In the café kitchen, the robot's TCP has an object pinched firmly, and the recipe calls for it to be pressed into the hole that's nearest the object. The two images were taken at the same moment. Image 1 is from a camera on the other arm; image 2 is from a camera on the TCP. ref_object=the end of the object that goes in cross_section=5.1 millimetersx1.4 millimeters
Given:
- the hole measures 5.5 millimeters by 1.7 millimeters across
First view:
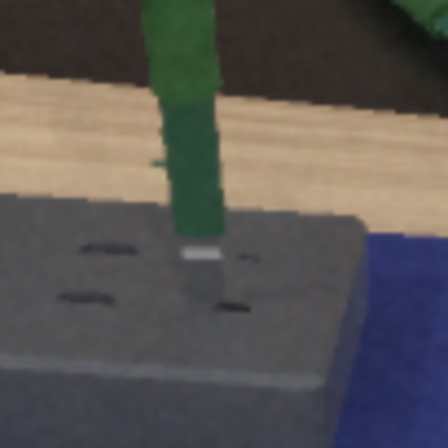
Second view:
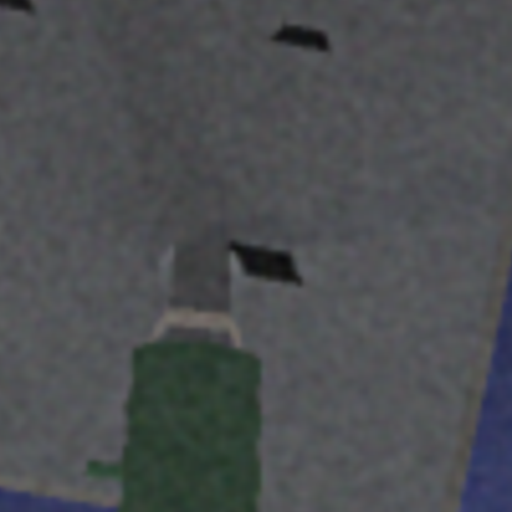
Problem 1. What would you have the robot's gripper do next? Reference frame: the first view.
Swing the object's tail end 2.3 degrees right and 12.9 degrees to the far side, pivoting on its tip. Roll it 5.3 degrees clockwise, as seen from its tail end. Move the object 3 mm right and 1 mm to the near side. Then guide it straight in.
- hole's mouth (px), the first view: (232, 307)
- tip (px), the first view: (207, 298)
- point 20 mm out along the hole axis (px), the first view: (227, 177)
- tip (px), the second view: (201, 255)
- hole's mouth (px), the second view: (258, 262)
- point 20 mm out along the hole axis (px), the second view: (270, 364)
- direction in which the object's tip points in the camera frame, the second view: [0.04, -0.38, 0.92]
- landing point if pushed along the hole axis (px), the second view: (201, 250)
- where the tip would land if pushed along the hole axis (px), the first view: (207, 305)
